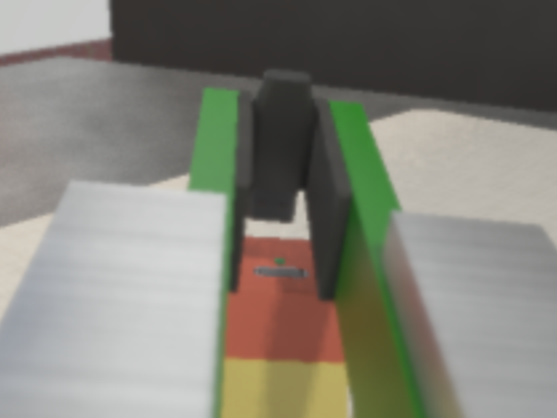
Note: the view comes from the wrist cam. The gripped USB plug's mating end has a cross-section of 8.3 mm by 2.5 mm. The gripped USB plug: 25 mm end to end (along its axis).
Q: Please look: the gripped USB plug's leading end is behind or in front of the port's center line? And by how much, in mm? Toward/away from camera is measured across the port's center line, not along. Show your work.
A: Tip at (269, 219), port at (280, 272)
Gap along the axis ≈ 9.8 mm
Pushed straight in, it lands at (265, 273)
Its miss has a component of 2.1 px toward the viewer
Scale that way ≈ 2.46 px/mm
Offset = 2.1 / 2.46 = 0.9 mm
=> 0.9 mm in front
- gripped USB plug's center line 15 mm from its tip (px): (280, 136)
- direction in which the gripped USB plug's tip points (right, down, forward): [-0.11, 0.92, 0.38]
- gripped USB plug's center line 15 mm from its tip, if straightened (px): (276, 132)
